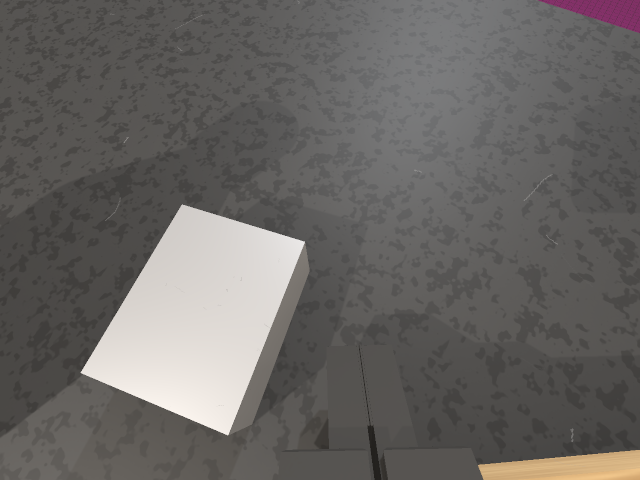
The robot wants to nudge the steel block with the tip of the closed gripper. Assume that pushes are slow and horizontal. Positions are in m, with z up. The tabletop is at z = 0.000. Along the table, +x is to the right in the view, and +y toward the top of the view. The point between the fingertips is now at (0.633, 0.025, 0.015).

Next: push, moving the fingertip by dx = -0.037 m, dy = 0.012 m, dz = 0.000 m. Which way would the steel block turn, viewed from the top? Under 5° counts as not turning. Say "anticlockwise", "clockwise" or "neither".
neither
